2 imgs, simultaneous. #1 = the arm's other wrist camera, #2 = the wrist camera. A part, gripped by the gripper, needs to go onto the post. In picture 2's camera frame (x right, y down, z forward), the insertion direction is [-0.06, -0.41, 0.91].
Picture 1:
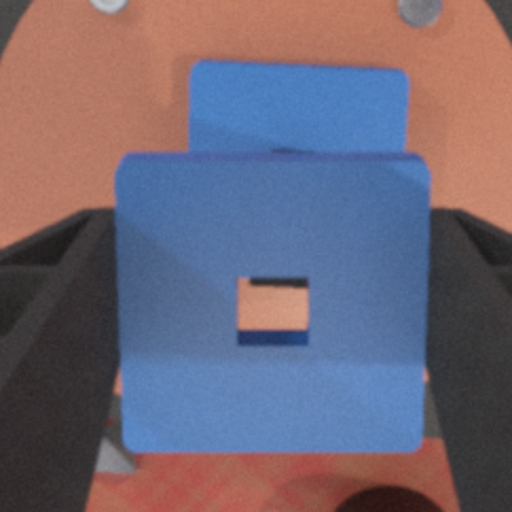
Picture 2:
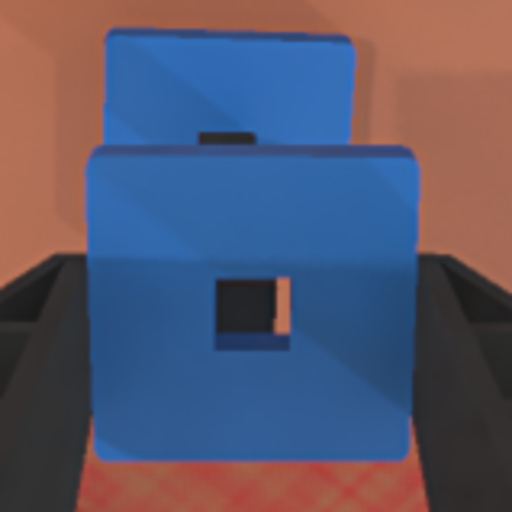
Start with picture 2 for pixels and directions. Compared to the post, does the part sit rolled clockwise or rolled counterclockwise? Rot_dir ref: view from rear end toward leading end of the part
Counterclockwise
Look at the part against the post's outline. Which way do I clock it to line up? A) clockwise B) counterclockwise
A
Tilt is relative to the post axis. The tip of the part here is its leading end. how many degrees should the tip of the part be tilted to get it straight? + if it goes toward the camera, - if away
+4°
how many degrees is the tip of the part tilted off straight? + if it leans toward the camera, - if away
-4°
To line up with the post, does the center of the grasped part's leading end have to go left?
Yes
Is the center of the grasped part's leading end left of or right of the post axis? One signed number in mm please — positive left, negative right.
-1.1
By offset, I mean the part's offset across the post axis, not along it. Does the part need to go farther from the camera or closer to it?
Farther from the camera, by 3.4 mm.
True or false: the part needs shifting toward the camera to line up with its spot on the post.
False
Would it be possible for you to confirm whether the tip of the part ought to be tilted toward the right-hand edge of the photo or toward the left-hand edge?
It ought to be tilted toward the left-hand edge.
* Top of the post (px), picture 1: (280, 258)
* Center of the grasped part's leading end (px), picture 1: (272, 296)
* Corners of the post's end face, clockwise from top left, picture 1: (251, 227), (311, 230), (309, 289), (248, 286)
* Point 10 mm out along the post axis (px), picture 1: (276, 281)
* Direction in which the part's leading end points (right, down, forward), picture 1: [0.00, -0.27, 0.96]
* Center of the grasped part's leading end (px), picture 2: (252, 298)
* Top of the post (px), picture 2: (244, 315)
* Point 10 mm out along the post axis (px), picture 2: (248, 355)
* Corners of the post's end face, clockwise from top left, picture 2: (213, 285), (277, 287), (274, 345), (211, 344)
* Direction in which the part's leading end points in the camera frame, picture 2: [-0.01, -0.35, 0.94]
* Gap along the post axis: 3.5 mm
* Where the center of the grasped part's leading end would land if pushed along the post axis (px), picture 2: (250, 285)
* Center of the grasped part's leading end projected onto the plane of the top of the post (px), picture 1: (274, 288)
